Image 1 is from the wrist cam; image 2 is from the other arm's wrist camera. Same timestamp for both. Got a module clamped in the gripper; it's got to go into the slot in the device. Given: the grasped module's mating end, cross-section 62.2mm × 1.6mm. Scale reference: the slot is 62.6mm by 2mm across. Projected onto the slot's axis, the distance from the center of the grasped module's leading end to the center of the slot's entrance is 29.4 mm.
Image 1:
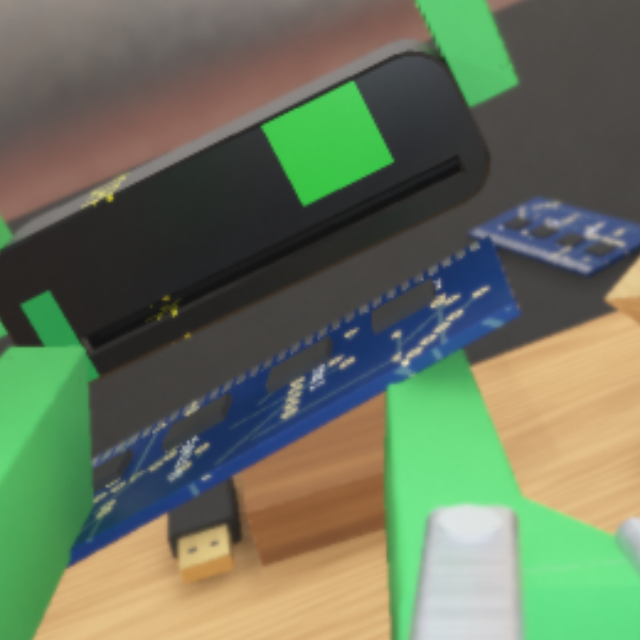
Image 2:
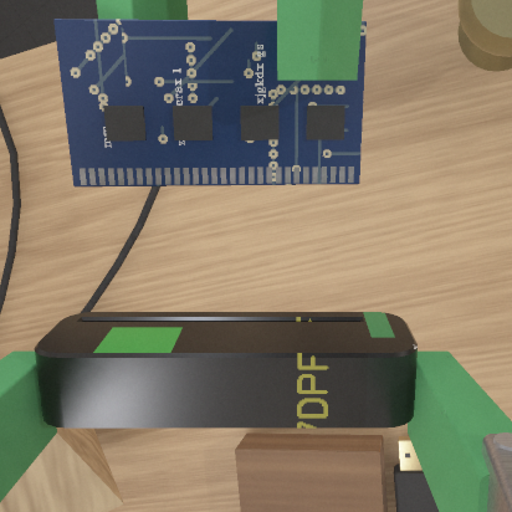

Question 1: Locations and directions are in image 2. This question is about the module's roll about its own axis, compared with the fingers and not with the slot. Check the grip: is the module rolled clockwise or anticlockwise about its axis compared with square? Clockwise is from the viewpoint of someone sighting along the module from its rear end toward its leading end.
Anticlockwise
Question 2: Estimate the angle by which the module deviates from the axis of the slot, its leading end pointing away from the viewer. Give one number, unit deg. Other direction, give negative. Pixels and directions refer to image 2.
+5
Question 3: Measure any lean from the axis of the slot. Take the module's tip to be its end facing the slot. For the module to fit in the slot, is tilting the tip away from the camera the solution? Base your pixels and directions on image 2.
No
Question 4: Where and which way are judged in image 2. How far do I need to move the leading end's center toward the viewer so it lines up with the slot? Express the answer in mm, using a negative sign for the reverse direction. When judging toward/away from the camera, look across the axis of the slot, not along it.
+5.7
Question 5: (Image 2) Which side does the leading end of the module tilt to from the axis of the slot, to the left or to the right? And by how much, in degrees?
0 degrees
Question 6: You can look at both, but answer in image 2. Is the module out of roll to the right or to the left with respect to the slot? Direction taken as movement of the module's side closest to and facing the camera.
Right
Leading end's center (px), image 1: (280, 359)
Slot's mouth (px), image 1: (272, 256)
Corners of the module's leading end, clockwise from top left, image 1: (79, 466), (481, 238), (487, 249), (85, 476)
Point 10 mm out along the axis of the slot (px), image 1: (268, 276)
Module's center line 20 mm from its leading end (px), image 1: (263, 412)
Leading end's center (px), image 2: (219, 184)
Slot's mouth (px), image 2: (221, 319)
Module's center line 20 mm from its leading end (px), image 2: (215, 90)
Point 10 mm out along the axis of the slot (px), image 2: (219, 276)
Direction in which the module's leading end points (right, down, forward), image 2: [-0.01, 0.94, 0.35]
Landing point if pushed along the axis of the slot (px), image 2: (223, 310)
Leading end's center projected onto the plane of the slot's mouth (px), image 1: (290, 288)
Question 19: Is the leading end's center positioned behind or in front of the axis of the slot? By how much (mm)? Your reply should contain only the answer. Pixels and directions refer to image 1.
Behind, 4.5 mm
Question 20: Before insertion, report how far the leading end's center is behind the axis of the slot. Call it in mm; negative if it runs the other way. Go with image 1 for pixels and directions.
+4.5
